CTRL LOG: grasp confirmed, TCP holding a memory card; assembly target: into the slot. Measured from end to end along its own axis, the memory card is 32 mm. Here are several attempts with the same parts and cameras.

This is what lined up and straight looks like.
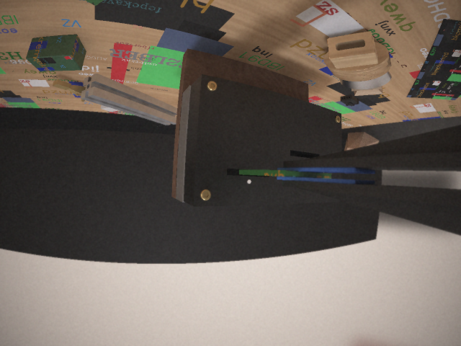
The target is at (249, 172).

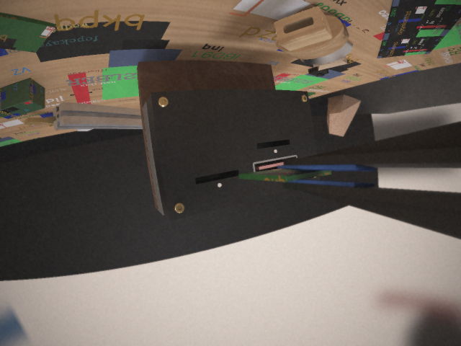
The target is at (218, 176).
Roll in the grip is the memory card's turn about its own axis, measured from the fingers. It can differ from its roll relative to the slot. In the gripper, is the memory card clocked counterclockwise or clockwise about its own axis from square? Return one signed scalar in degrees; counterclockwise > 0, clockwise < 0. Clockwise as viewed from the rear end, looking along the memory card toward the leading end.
+8.6
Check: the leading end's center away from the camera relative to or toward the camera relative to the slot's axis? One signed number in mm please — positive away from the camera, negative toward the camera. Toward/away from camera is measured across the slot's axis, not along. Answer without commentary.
+12.5
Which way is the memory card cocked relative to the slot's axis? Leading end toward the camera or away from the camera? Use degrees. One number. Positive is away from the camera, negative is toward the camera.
0.0
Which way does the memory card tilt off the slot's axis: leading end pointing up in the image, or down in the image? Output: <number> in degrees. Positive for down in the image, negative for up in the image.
0.0
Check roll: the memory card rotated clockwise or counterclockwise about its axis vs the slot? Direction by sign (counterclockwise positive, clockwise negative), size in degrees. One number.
-4.0
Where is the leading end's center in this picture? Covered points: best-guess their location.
(261, 173)
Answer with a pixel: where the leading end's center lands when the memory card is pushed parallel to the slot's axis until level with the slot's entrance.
(239, 172)

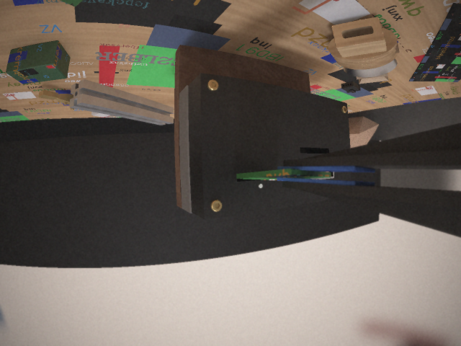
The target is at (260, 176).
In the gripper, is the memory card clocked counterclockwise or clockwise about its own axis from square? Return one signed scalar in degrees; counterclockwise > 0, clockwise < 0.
-0.2
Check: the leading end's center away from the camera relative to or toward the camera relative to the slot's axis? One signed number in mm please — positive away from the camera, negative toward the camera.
-2.1
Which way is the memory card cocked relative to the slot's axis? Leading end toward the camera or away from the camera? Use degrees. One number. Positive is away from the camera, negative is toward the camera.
-4.9
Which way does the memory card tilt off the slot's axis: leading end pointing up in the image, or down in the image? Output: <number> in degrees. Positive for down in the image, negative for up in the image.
+4.5
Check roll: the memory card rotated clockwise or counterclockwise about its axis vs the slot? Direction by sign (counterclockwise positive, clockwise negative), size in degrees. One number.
-5.2
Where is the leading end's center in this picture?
(257, 177)
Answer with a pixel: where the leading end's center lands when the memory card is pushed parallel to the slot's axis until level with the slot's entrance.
(256, 177)

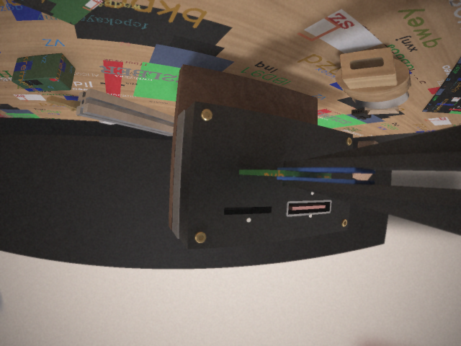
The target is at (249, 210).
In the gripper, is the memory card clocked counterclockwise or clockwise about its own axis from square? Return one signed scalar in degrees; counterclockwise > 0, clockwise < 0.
0.0
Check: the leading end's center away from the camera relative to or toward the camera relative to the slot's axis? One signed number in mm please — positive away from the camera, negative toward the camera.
+2.4
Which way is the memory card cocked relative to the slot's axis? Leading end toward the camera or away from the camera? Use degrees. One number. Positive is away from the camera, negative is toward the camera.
-2.0
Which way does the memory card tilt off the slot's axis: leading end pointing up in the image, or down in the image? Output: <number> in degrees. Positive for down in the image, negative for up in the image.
+0.8
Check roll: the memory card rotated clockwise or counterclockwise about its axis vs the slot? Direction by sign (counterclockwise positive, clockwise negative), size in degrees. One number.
0.0
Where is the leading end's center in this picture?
(261, 173)
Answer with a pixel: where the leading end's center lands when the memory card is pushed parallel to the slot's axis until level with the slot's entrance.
(260, 173)

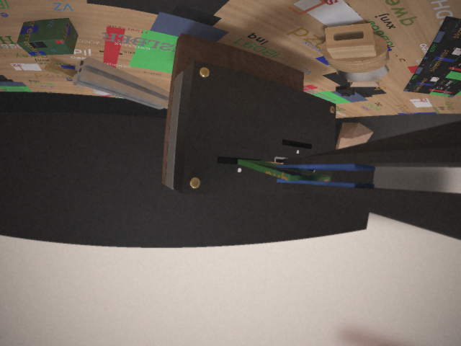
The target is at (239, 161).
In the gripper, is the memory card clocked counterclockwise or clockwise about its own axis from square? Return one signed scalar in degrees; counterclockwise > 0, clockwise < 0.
+0.5
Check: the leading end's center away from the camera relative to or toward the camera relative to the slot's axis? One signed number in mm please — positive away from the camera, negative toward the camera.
+2.9
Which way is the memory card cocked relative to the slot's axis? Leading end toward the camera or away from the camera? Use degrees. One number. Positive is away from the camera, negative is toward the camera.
-3.4
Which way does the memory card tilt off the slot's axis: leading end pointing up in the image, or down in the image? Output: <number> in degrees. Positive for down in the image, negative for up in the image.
-6.8
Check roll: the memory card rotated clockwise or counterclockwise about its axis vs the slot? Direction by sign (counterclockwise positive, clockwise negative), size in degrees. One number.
-0.3
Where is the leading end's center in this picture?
(259, 163)
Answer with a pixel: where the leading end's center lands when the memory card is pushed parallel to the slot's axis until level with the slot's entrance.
(244, 161)

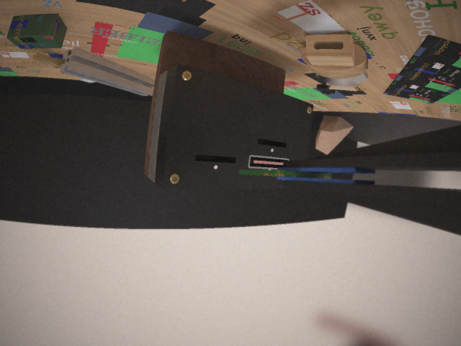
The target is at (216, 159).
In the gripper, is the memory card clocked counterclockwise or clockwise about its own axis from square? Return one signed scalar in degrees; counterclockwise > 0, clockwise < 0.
0.0
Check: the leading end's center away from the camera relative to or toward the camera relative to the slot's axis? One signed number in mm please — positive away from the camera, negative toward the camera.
+9.0
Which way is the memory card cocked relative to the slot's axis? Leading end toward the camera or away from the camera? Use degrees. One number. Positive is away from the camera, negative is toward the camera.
+7.9
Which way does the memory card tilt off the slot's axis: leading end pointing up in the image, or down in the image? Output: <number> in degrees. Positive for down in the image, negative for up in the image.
+7.6
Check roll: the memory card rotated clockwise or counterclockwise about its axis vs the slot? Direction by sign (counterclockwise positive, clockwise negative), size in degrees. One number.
-0.3
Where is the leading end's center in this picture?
(261, 173)
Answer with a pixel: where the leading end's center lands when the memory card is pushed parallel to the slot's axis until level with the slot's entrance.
(229, 164)

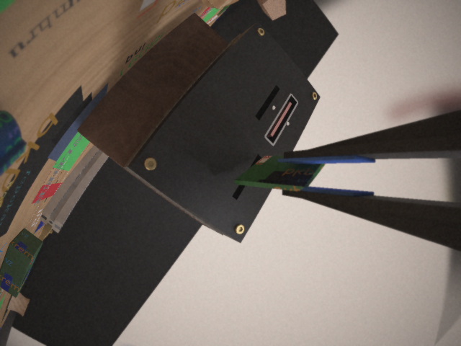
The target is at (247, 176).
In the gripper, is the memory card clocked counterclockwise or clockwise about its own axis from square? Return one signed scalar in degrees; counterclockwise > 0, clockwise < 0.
+30.2
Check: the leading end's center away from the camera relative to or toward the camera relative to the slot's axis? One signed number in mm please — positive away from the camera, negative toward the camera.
-3.5
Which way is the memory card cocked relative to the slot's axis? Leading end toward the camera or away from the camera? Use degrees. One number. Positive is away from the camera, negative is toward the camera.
-15.2
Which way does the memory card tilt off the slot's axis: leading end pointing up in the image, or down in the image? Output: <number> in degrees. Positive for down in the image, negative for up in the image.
-1.1
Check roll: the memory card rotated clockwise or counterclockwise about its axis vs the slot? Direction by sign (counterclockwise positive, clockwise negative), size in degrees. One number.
-26.5
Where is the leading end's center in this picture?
(251, 168)
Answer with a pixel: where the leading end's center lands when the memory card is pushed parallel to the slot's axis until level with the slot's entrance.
(242, 168)

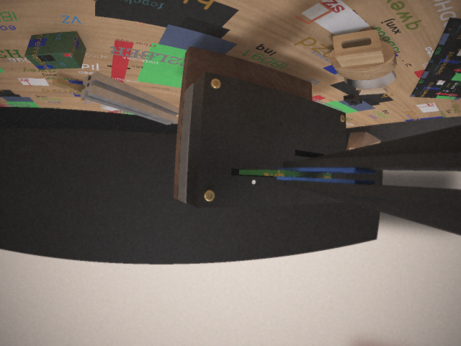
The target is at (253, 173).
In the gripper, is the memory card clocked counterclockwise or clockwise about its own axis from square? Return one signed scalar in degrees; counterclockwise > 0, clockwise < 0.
0.0
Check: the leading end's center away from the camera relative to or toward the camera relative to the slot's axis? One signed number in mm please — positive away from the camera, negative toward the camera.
-0.4
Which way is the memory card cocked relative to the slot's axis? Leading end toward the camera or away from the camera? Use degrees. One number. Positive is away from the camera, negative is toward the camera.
0.0
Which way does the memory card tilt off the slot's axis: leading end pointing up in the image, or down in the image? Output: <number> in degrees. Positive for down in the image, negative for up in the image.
0.0
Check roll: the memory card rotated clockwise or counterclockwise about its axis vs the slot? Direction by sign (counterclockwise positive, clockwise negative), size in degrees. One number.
0.0
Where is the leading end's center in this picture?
(261, 173)
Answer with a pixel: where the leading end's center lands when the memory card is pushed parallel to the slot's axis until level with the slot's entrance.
(253, 172)
